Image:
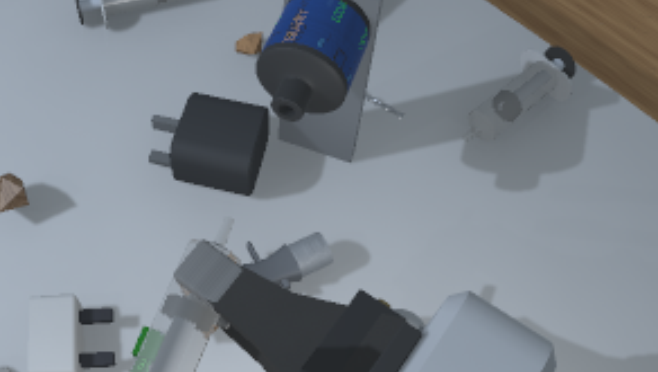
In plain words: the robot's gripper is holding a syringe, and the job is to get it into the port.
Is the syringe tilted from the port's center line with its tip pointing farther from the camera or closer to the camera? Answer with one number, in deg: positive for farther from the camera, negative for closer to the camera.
-7

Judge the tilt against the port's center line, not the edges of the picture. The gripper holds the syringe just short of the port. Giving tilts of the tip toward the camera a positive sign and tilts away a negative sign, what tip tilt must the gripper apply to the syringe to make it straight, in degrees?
-7°

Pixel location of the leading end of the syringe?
[229, 219]

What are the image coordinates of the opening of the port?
[286, 110]

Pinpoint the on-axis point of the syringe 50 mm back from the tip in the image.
[173, 346]

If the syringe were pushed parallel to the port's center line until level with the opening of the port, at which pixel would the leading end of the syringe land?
[282, 108]

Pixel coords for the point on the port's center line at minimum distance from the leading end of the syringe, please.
[234, 221]

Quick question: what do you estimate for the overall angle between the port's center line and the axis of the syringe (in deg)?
7°
